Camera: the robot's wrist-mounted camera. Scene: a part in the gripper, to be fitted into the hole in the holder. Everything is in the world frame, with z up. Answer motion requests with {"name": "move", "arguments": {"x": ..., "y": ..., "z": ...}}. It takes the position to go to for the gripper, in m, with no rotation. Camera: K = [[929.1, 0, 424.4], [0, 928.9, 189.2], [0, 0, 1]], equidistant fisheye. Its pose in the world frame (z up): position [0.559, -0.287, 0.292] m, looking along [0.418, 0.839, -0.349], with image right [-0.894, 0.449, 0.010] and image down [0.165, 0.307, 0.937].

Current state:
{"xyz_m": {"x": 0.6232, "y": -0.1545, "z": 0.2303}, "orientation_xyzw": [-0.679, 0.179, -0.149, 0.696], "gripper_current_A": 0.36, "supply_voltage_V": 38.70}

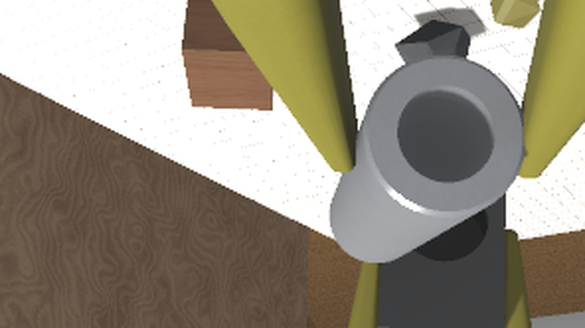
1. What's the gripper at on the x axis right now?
0.6232 m
